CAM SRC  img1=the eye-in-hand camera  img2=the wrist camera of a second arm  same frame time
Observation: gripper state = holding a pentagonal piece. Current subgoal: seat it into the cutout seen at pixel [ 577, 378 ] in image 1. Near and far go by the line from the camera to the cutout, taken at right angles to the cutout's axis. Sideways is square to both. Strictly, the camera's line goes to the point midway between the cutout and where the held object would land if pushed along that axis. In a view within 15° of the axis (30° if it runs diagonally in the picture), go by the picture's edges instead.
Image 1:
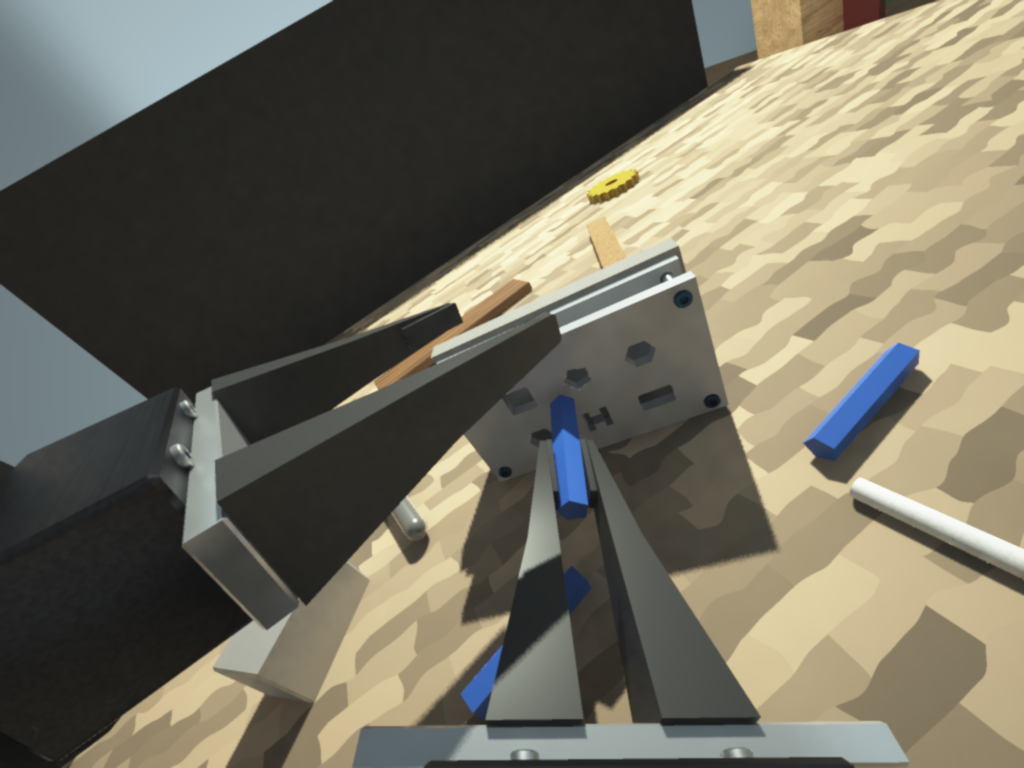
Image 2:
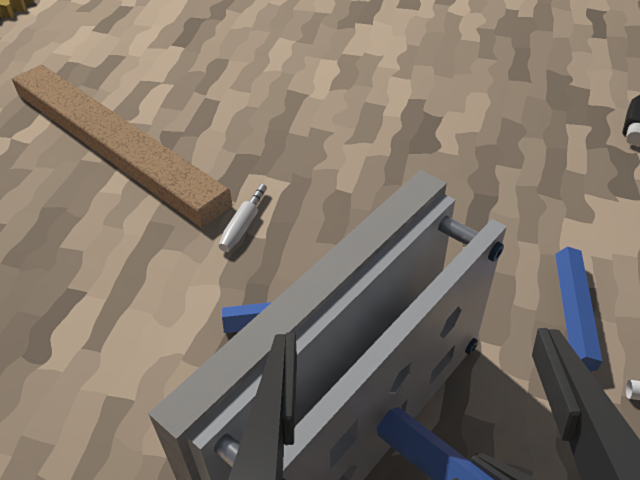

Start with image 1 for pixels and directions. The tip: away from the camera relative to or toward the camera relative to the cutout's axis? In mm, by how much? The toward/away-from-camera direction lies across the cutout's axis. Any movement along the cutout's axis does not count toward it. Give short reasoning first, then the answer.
Image 1: tip at (563, 404), cutout at (577, 378)
Image 2: tip at (386, 420), cutout at (401, 379)
Let g be the gap along the axis, d the offset away from image 1's camera, and s the offset to the right in image 1
s ≈ -7.1 mm
In image 1 it looks 8.4 mm out along the axis: 0.59 g + 0.81 d + 0.03 s = 8.4
In image 2 it looks 2.8 mm out along the axis: 0.97 g + 0.19 d + 0.17 s = 2.8
Solving: g = 2.4 mm, d = 8.9 mm
Answer: 8.9 mm away

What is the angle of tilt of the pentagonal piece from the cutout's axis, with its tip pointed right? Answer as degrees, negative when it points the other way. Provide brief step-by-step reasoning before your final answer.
Tip at (563, 404)
30 mm back along its center line: (568, 462)
If it were straight, that would be at (571, 461)
The difference has a component of 3.5 px left
At about 3.06 px/mm, that's 3.5 / 3.06 = 1.1 mm
Its tail end leans asin(1.1 / 30) = 2° that way, so its tip points right
Answer: 2

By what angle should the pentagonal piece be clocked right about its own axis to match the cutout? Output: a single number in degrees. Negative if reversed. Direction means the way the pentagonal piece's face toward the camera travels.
-26

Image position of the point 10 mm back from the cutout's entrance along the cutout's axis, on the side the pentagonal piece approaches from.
(580, 395)

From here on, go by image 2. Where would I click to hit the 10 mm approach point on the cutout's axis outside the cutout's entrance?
(432, 400)

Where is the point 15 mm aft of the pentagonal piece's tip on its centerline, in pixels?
(432, 456)

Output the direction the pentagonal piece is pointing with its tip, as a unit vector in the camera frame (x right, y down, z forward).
[-0.73, -0.49, 0.47]

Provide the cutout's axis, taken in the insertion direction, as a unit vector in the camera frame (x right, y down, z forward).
[-0.76, -0.47, 0.45]

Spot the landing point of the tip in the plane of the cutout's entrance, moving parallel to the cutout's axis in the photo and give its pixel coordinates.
(379, 415)

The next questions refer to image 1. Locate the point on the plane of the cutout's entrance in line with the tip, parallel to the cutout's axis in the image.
(562, 400)

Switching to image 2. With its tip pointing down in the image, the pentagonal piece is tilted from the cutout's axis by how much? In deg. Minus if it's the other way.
-2

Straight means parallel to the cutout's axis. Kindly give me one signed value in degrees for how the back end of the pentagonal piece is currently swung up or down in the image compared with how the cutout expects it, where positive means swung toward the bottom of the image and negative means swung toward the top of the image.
+2°
